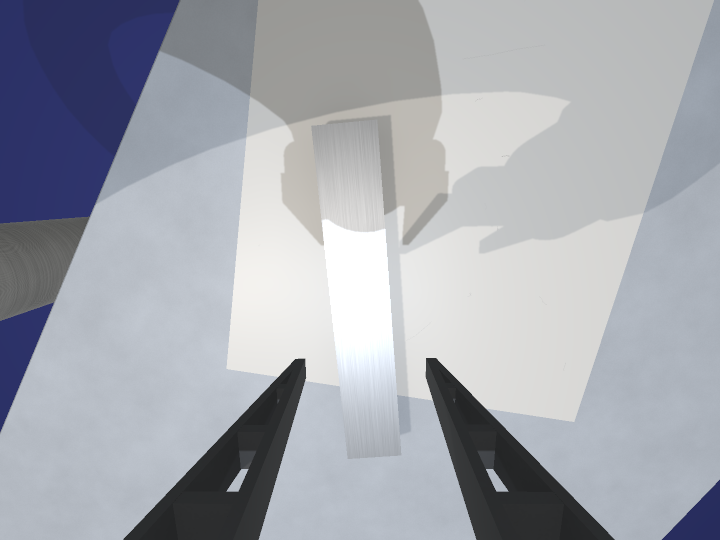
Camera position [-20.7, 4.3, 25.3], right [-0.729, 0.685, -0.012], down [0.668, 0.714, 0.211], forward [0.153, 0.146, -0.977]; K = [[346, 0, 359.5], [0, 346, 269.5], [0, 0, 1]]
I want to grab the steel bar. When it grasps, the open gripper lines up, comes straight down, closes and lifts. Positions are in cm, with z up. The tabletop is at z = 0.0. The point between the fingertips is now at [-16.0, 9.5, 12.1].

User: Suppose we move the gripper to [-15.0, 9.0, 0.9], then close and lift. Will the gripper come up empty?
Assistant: Yes

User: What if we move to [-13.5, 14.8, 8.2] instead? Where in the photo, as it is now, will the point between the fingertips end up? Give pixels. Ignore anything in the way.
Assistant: [398, 424]

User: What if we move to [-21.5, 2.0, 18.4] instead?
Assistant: [311, 72]

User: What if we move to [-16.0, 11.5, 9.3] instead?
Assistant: [392, 367]

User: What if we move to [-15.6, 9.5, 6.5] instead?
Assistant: [360, 324]

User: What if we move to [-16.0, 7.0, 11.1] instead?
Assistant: [327, 319]

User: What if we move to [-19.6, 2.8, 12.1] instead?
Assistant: [315, 186]

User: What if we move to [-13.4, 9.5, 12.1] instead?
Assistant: [321, 405]

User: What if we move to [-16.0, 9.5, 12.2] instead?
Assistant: [365, 368]
